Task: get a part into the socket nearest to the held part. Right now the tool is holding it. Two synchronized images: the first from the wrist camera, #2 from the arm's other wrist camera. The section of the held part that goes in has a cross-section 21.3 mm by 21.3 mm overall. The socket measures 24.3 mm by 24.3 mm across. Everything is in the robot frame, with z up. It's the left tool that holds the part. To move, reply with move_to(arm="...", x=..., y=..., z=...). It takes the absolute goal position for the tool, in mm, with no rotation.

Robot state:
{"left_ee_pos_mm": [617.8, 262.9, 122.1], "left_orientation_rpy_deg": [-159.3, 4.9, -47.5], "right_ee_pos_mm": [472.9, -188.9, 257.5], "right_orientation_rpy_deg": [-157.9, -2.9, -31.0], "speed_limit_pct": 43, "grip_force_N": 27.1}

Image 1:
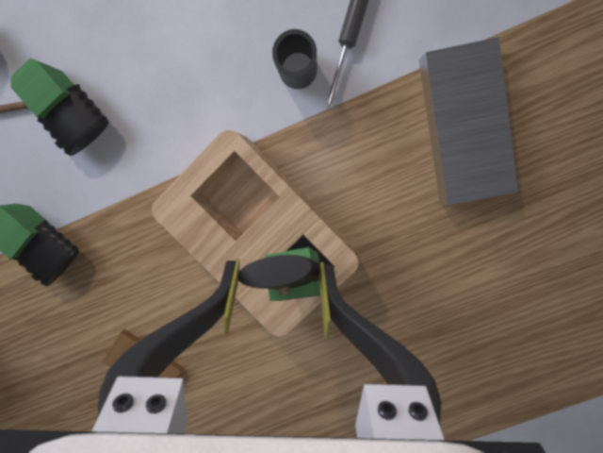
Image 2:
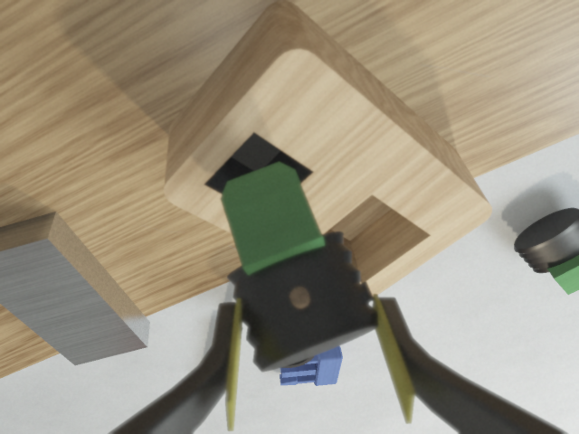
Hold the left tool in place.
move_to(arm="left", x=617.8, y=262.9, z=122.1)

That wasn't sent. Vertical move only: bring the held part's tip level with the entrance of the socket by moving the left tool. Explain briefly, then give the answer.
Now at [617.8, 262.9, 122.1]
Move by [0.0, 0.0, -8.0]
x: 617.8 + 0.0 = 617.8
y: 262.9 + 0.0 = 262.9
z: 122.1 - 8.0 = 114.1
=> move_to(arm="left", x=617.8, y=262.9, z=114.1)
